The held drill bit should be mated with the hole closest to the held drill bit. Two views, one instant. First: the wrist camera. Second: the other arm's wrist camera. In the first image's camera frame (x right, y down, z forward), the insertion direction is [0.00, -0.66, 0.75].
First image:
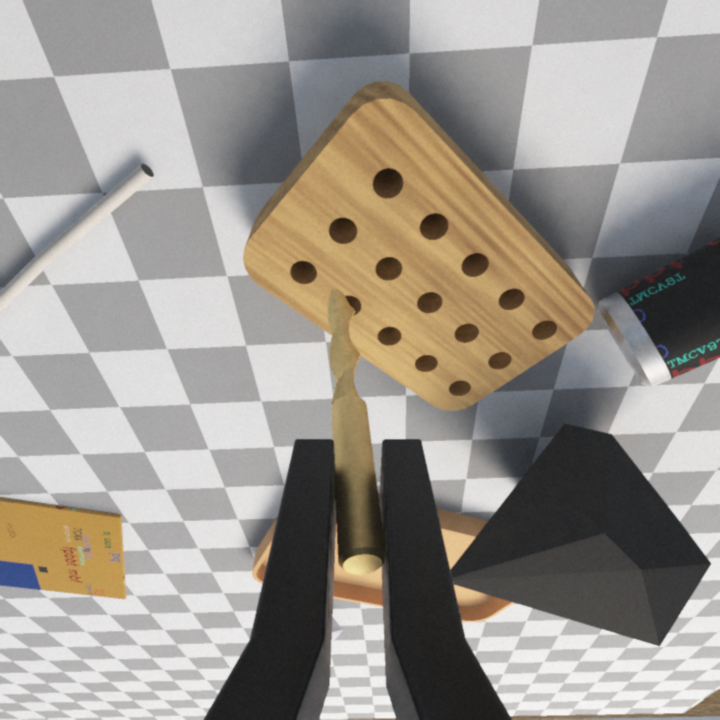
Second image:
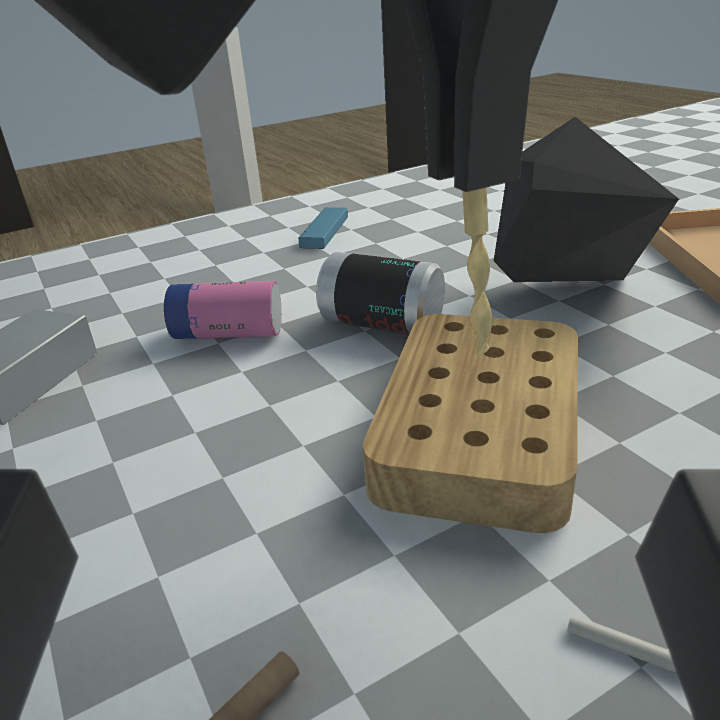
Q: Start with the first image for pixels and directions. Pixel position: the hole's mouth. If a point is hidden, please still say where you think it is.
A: (343, 231)

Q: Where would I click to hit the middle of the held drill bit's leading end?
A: (339, 298)

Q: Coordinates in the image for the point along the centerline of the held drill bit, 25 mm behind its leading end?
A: (345, 367)

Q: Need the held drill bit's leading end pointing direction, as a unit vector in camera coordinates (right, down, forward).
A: [-0.08, -0.63, 0.77]

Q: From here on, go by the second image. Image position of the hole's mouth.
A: (475, 438)

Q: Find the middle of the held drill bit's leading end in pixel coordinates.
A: (482, 350)

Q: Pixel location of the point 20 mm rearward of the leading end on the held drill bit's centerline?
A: (479, 286)

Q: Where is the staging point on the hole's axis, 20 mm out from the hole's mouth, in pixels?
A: (477, 385)

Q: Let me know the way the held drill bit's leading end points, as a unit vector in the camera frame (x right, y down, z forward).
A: [0.13, 0.87, 0.47]

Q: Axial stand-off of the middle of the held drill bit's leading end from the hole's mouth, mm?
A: 31.9 mm

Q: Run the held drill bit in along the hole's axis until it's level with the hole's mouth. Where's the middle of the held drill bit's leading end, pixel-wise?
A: (479, 437)

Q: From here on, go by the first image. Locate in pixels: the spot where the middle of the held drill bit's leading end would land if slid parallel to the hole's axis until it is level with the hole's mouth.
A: (343, 235)

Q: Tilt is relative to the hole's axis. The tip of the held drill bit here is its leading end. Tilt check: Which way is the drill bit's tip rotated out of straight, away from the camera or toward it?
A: The tip is rotated 2.3° away from the camera.

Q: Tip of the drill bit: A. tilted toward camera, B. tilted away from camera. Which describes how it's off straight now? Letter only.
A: B

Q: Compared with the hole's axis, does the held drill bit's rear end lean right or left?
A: right

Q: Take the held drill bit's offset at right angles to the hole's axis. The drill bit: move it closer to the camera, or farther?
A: Closer

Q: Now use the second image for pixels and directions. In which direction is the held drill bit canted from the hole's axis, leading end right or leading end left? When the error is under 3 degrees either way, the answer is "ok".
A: right

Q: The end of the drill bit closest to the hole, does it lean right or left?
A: It leans right.

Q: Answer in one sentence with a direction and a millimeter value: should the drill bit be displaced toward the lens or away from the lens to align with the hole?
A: It should be displaced 0.8 mm toward the lens.

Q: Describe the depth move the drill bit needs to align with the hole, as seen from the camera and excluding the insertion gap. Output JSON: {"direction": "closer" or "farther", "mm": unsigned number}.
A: {"direction": "closer", "mm": 0.8}
